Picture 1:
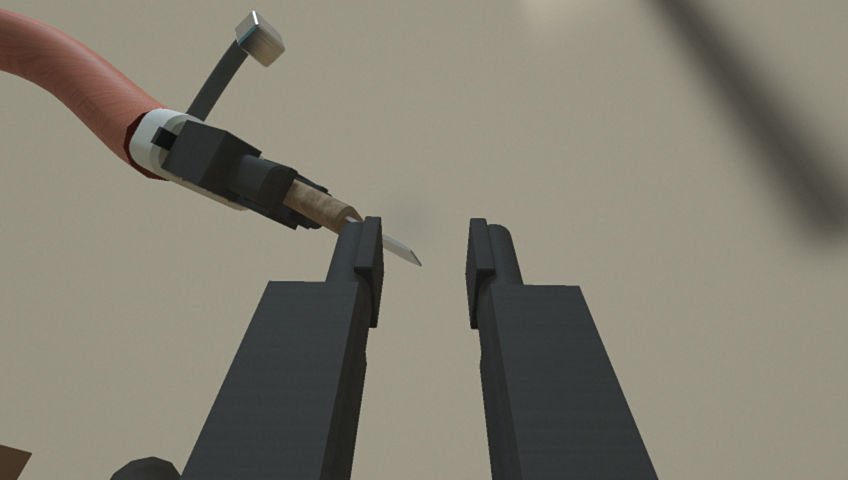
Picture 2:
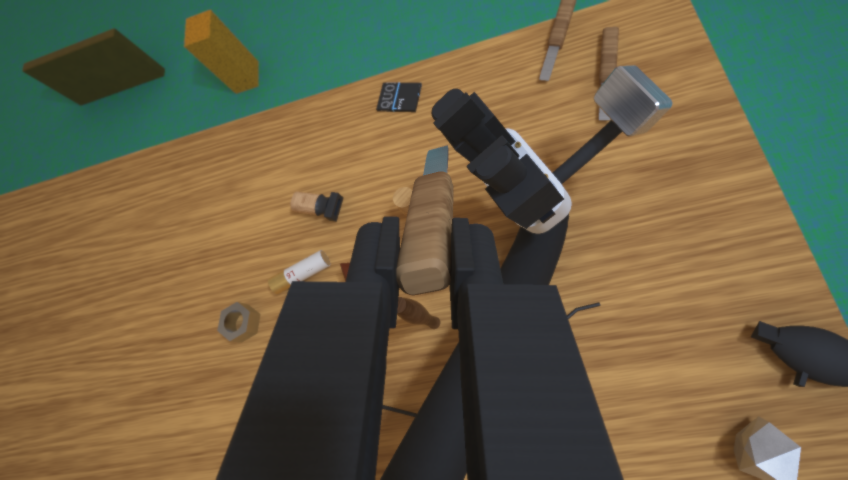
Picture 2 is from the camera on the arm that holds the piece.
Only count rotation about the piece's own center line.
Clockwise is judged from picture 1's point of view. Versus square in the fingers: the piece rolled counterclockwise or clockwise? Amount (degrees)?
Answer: clockwise, 18 degrees

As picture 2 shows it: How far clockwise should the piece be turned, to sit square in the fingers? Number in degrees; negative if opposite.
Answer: +18

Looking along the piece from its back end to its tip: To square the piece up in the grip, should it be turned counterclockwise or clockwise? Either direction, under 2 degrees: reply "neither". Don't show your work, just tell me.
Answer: clockwise

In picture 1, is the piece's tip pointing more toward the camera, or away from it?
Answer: toward
